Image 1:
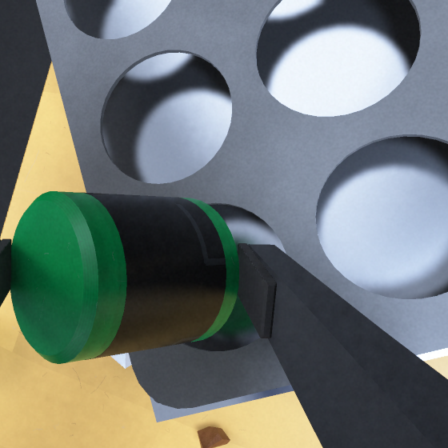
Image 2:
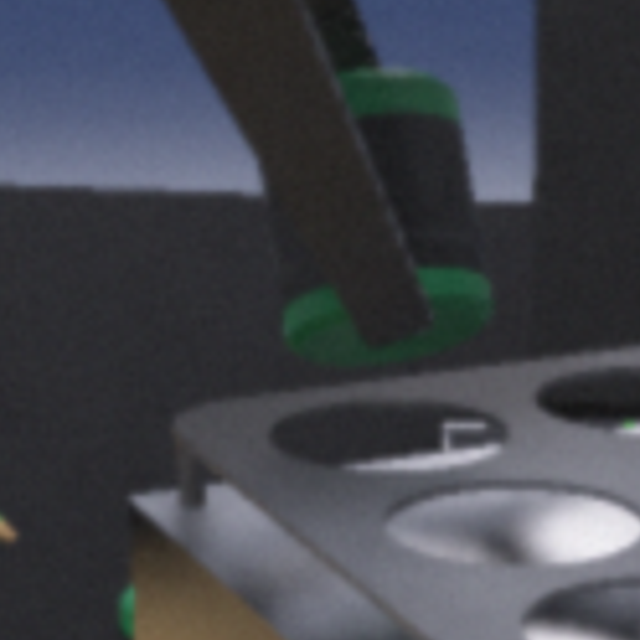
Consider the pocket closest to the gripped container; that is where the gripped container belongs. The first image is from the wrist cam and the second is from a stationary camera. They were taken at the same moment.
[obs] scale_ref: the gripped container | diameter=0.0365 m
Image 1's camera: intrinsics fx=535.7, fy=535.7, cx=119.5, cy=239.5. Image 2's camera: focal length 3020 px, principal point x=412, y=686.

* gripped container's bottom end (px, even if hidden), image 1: x=190, y=269
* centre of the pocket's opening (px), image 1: x=212, y=276
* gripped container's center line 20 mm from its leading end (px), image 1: x=128, y=272
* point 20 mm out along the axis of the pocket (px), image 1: x=194, y=271
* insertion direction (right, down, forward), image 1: [0.38, 0.12, 0.92]
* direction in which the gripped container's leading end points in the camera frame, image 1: [0.81, -0.01, 0.59]
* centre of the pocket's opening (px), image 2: x=389, y=433
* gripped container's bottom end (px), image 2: x=392, y=337
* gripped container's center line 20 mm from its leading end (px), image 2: x=374, y=227
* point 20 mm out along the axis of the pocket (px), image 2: x=388, y=322
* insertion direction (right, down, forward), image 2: [0.01, 0.93, 0.38]
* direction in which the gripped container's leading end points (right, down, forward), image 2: [0.16, 0.98, -0.15]
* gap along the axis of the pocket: 16.8 mm
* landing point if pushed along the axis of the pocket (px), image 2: x=392, y=429
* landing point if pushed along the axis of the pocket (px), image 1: x=205, y=273
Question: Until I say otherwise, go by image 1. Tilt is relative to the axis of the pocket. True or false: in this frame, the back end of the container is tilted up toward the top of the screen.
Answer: False
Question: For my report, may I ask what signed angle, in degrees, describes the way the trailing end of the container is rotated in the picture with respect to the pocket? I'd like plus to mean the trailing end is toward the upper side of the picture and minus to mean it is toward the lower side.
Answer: -5°
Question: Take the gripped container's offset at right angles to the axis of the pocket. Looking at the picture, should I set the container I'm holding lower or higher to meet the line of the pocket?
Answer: lower
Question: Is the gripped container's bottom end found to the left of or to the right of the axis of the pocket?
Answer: left
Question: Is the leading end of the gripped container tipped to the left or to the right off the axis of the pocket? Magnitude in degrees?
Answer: 31° right
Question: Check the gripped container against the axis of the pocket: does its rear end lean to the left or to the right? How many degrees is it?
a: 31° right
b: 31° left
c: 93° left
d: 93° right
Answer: b
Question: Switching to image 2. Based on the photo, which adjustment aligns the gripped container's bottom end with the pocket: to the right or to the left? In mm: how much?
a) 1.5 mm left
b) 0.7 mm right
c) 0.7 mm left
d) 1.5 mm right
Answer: c
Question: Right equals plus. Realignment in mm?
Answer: -0.7 mm
